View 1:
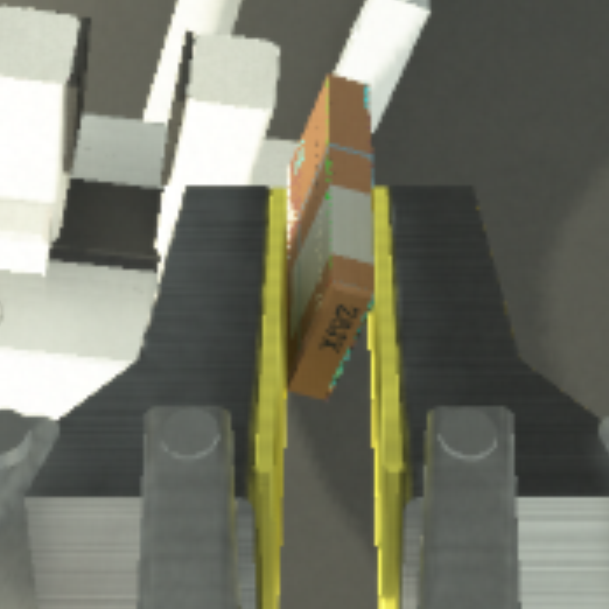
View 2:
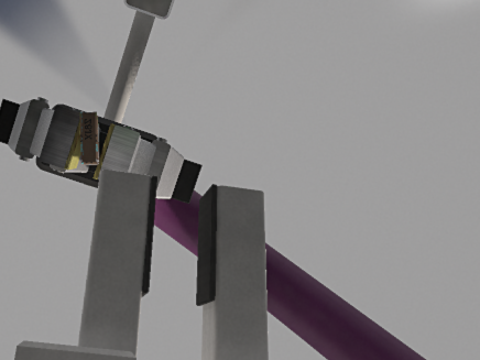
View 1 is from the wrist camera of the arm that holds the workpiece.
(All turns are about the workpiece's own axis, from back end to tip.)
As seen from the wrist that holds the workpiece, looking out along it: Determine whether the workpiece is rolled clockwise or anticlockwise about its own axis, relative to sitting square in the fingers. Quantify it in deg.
19° clockwise
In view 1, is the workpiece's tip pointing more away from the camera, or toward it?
away
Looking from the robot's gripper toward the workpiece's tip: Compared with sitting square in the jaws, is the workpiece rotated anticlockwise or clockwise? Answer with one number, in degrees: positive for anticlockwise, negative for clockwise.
-19
